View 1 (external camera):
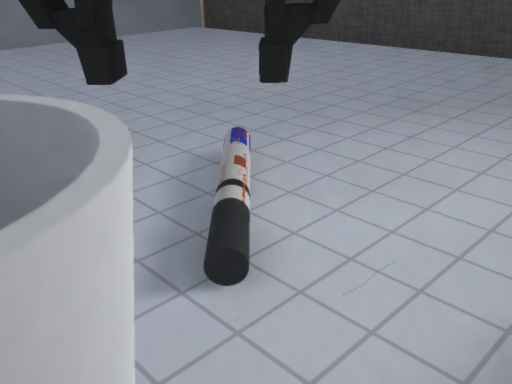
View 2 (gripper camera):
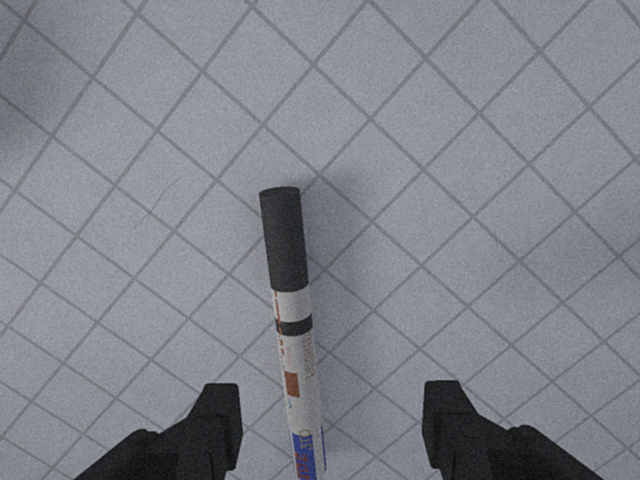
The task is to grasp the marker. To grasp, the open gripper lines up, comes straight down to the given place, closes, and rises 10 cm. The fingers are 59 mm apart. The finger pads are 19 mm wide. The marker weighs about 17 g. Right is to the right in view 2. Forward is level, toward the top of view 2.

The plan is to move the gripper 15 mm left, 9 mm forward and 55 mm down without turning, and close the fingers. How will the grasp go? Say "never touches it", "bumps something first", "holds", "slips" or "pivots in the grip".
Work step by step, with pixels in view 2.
Open fingertips: [226, 307] and [364, 304]
Their height above the table: 8 mm
Way in: clear.
The fingers overlap it by 8 mm from their tips.
Width at the pads: 16 mm
Once gripped, the pads press on it about 5° from head-on.
Weight: about 17 g
Center of mass: [296, 344], 19 mm horizontally from the middle of where it's gripped
The pads can hold that.
Answer: holds
